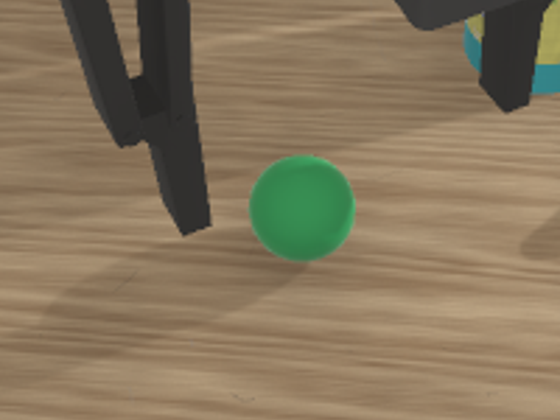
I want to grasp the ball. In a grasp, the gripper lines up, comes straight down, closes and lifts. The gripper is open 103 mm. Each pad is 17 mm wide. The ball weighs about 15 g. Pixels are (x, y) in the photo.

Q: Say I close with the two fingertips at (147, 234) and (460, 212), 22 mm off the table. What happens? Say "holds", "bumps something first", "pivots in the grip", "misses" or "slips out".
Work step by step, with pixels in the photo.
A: Way in: clear.
The fingers overlap it by 14 mm from their tips.
Width at the pads: 33 mm
Once gripped, the pads press on it about 15° from head-on.
Weight: about 15 g
Center of mass: (302, 208), 9 mm horizontally from the middle of where it's gripped
The pads can hold that.
Answer: holds
